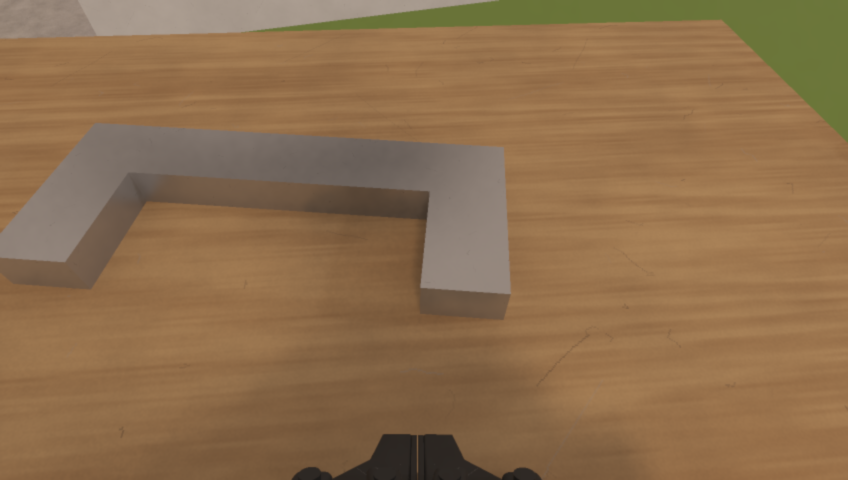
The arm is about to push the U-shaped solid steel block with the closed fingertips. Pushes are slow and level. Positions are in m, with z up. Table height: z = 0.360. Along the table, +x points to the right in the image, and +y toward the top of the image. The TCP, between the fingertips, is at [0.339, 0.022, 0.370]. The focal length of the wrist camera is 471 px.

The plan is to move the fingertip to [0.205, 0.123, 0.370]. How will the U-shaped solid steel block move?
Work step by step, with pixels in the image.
The push goes from [417, 468] to [69, 181].
In the image, it goes mostly left.
The center of mass is at [283, 192]. Projected to the push's height, it's at [281, 187].
The push's line passes below the center of mass.
Pushing left, below the center of mass, turns it clockwise.
Answer: It slides, and turns clockwise by about 25° (seen from above).
